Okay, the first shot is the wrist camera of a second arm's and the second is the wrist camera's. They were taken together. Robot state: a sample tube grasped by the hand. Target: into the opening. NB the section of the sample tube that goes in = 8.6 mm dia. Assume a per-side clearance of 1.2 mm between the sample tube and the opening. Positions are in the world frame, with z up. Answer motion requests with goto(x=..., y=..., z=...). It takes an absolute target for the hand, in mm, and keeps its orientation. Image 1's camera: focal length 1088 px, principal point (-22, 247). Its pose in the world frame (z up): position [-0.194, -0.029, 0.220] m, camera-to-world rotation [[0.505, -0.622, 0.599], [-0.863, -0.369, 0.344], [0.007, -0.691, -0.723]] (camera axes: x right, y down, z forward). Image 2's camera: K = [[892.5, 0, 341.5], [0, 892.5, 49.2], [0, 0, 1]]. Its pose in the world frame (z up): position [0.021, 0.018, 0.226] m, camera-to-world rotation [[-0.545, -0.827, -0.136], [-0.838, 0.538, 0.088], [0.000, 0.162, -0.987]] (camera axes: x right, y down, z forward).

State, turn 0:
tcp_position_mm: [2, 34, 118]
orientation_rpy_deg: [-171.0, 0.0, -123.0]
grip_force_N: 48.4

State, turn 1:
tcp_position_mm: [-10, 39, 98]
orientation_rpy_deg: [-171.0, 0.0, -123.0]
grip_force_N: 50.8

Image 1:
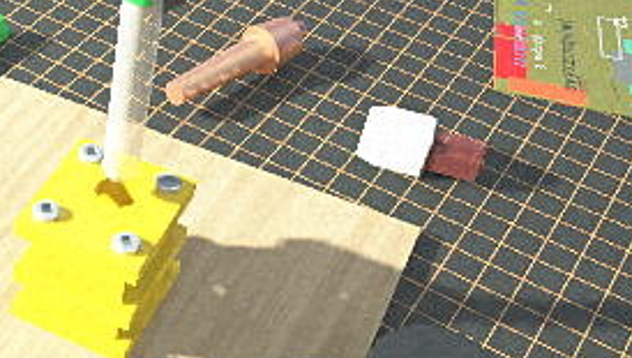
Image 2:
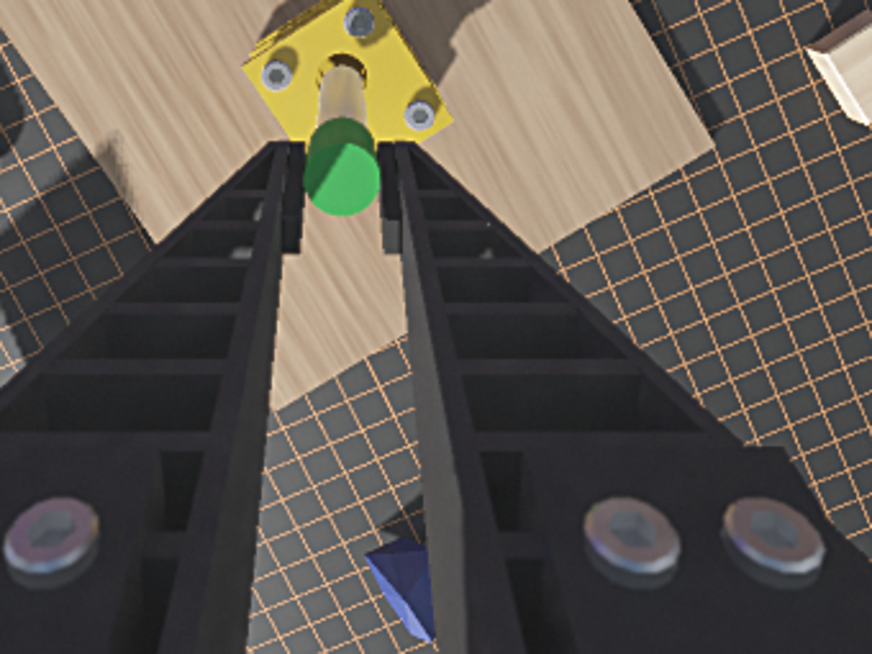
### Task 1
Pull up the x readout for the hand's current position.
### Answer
-10
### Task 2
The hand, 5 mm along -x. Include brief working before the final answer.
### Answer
Now at [-10, 39, 98]
Move by [-5, 0, 0]
x: -10 - 5 = -15
y: 39 + 0 = 39
z: 98 + 0 = 98
=> goto(x=-15, y=39, z=98)
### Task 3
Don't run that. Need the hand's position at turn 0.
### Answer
[2, 34, 118]
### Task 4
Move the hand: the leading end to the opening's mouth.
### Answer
goto(x=-10, y=39, z=93)
